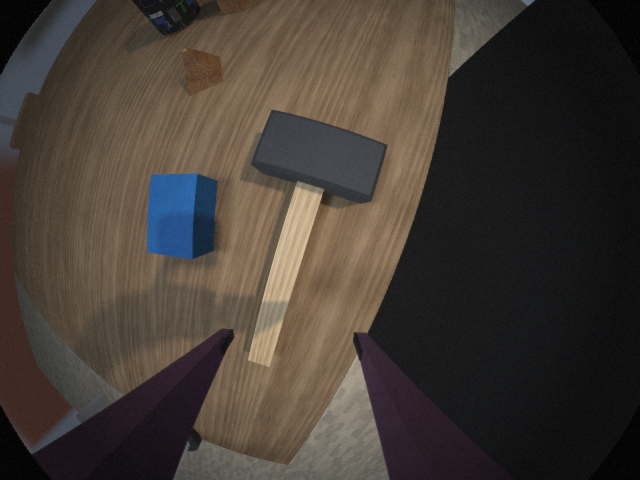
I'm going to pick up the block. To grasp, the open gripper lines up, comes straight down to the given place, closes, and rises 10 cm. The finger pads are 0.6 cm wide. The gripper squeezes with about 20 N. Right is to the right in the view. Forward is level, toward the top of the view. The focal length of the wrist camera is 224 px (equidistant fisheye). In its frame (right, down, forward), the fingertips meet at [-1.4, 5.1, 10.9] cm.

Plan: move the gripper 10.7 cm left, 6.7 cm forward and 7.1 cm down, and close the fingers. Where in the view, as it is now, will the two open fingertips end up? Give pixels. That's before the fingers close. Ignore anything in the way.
[152, 214] and [209, 212]

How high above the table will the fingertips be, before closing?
2.4 cm

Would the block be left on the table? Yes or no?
No

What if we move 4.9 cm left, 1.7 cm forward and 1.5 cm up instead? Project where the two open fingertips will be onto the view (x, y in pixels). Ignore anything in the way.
[142, 306] and [250, 321]

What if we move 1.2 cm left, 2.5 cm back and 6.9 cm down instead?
[249, 318] and [323, 320]

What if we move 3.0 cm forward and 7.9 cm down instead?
[261, 254] and [337, 255]

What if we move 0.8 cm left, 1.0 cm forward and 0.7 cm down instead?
[223, 310] and [337, 315]

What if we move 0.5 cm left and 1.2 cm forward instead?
[221, 312] and [344, 317]

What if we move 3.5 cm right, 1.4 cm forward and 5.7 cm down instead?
[301, 280] and [385, 279]

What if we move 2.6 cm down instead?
[246, 313] and [346, 315]
